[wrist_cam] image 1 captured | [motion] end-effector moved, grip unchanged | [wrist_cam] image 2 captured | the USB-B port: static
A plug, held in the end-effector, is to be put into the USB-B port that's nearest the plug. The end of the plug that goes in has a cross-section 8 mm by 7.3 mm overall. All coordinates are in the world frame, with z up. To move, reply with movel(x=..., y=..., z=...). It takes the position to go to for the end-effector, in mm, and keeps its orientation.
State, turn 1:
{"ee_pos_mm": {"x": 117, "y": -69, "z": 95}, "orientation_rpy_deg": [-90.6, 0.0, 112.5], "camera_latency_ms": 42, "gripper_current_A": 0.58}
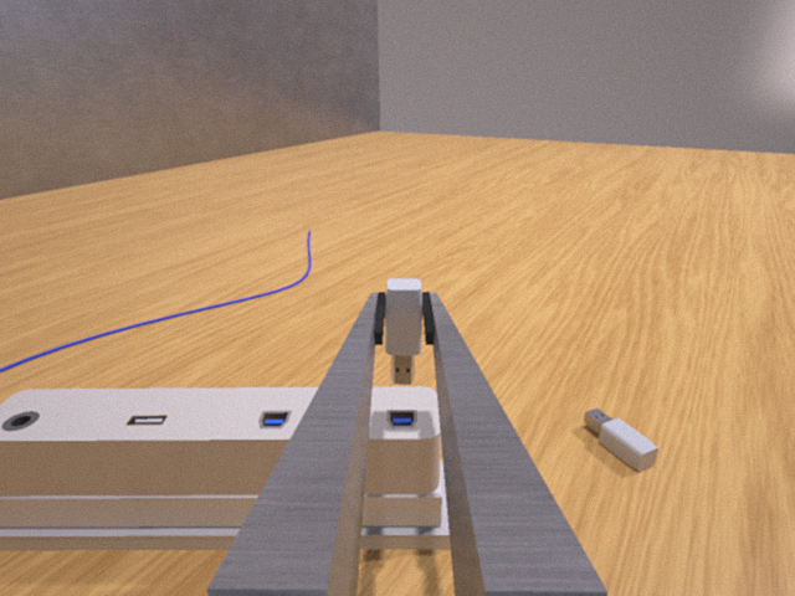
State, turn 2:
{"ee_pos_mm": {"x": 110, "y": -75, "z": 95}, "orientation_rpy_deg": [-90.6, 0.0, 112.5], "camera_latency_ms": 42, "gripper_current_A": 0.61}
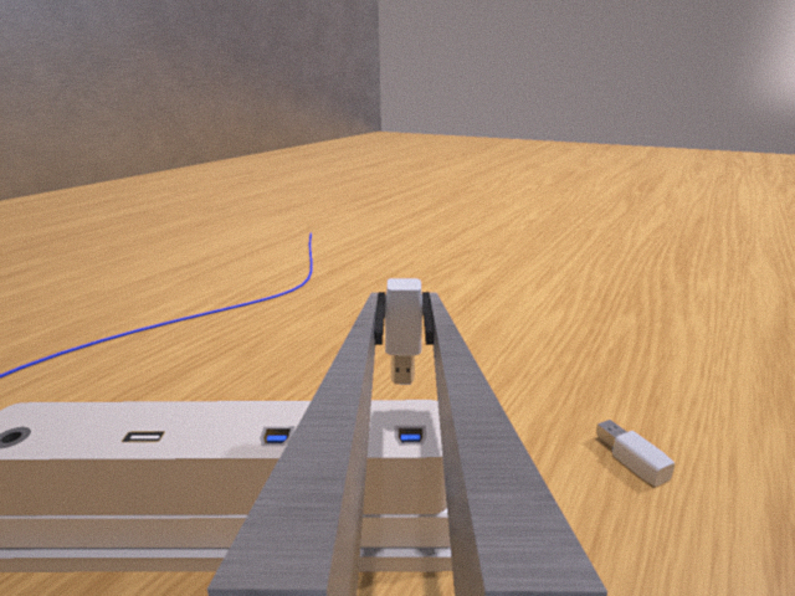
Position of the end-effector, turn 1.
{"x": 117, "y": -69, "z": 95}

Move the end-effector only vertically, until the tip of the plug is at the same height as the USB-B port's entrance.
movel(x=110, y=-75, z=76)
